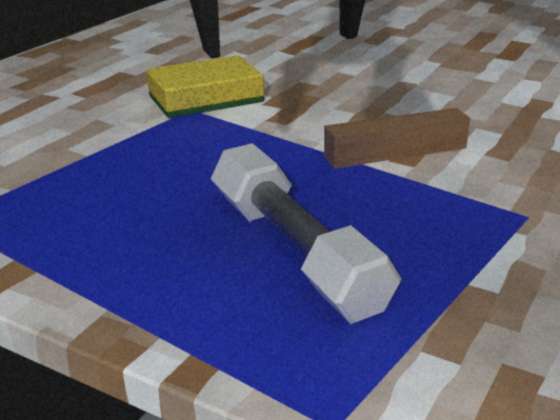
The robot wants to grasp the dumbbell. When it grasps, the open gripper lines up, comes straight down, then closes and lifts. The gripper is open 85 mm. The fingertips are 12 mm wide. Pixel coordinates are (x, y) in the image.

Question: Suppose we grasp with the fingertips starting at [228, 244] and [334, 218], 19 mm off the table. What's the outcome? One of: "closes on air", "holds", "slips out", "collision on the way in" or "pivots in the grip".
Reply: holds
